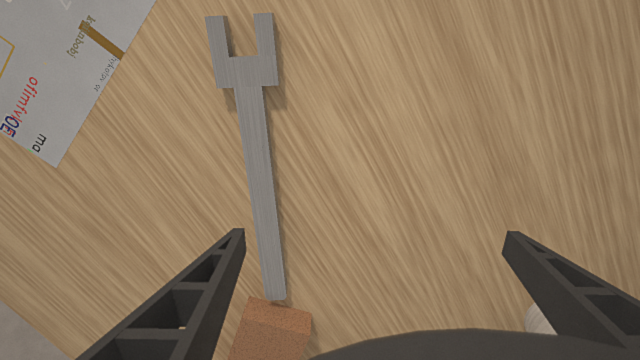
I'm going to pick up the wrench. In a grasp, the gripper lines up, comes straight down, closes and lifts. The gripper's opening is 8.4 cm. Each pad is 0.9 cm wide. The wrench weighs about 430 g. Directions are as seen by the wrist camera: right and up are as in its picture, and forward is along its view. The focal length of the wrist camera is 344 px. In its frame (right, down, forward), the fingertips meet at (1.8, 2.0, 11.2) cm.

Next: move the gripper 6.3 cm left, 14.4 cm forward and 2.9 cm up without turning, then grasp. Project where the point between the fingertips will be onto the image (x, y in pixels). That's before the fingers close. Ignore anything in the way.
(259, 167)

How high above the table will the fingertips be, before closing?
0.7 cm

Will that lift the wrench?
Yes.
